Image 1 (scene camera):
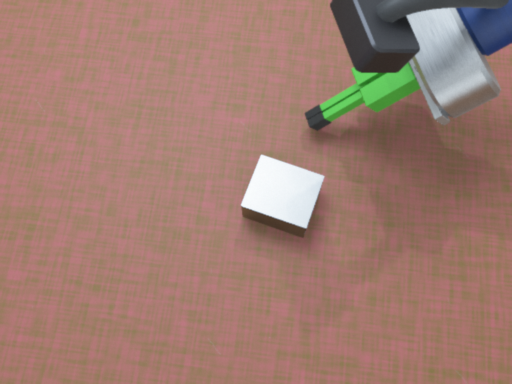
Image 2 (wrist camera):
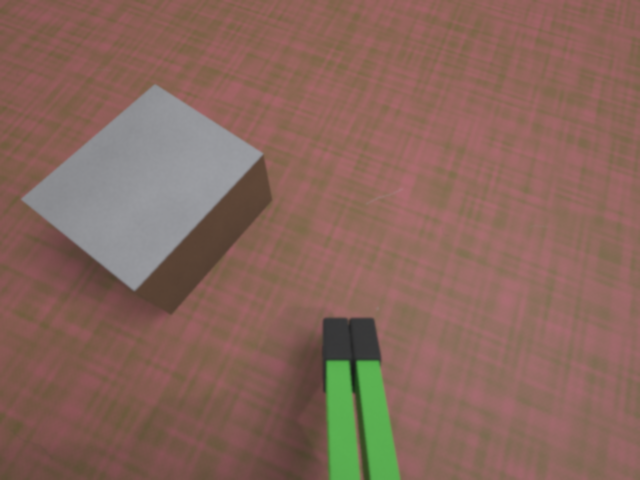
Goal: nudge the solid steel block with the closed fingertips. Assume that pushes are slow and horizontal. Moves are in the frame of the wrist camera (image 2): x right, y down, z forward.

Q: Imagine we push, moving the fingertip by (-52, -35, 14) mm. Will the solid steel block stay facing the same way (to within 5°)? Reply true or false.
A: true
